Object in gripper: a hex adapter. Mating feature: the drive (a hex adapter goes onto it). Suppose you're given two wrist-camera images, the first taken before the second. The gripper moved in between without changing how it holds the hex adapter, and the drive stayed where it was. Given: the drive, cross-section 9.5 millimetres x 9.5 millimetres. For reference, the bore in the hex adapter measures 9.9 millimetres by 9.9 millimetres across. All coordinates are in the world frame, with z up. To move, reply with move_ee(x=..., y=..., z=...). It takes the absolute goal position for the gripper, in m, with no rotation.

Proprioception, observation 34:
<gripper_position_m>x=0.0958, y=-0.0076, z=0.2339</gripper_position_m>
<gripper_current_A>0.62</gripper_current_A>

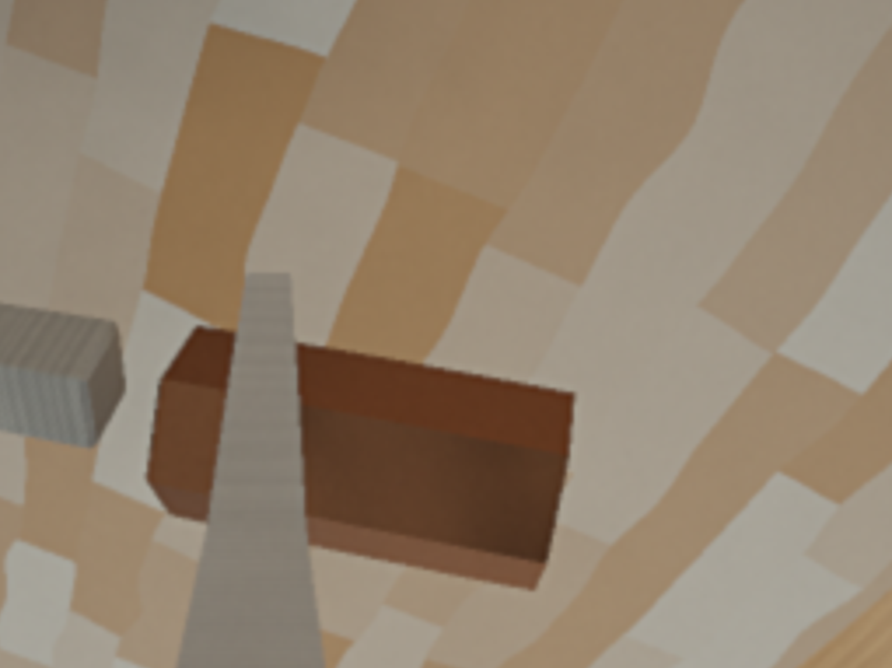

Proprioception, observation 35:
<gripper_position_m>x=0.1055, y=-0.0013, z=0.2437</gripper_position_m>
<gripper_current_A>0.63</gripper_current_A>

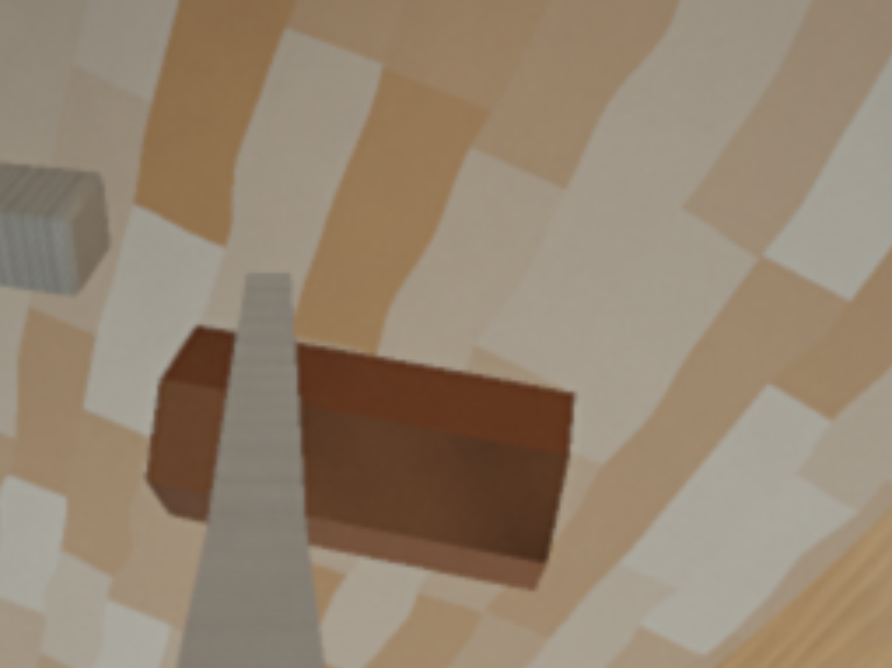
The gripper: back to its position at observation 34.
move_ee(x=0.0958, y=-0.0076, z=0.2339)
